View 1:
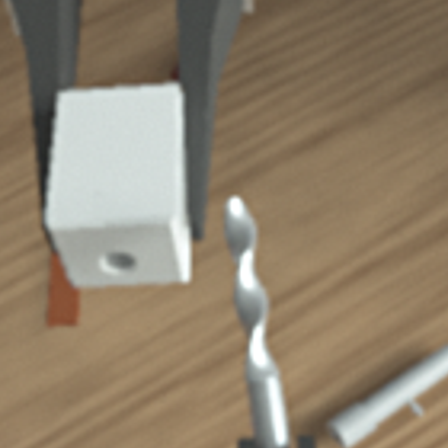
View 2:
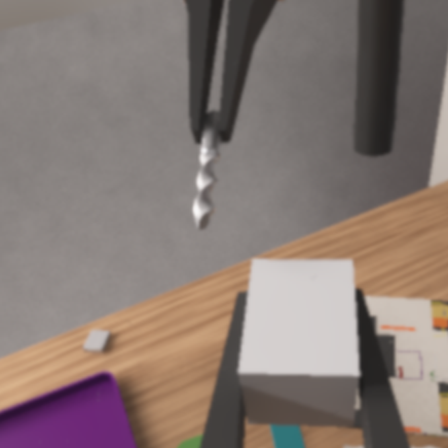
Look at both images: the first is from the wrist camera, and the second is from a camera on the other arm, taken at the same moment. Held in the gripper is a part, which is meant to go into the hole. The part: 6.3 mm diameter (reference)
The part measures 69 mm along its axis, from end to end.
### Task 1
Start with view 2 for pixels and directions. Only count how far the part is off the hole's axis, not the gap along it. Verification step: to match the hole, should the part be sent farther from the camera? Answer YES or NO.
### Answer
YES

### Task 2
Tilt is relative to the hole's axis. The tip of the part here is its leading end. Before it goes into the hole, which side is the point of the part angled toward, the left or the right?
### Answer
It's angled toward the right.

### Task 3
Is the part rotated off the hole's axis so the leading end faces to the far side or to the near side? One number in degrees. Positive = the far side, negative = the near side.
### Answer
-7

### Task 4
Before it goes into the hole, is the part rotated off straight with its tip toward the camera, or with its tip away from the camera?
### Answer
It's rotated with its tip toward the camera.
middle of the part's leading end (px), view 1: [236, 206]
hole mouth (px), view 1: [118, 263]
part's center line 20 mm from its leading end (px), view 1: [249, 295]
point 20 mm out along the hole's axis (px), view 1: [114, 339]
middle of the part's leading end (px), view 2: [203, 221]
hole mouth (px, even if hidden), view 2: [305, 291]
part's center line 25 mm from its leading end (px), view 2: [208, 176]
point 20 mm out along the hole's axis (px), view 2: [306, 246]
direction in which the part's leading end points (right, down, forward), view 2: [0.04, 0.64, -0.77]
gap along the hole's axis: 4.8 mm
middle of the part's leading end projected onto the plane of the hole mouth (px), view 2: [201, 232]
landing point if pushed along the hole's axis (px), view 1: [236, 187]

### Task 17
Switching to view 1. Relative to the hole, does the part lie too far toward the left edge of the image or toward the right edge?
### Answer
It lies too far toward the right edge.

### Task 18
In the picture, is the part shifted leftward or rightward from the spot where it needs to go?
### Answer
It's shifted rightward.

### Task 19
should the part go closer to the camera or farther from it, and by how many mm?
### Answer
farther from the camera, 27.5 mm

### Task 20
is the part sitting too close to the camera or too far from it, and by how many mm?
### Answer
too close to the camera, 27.5 mm
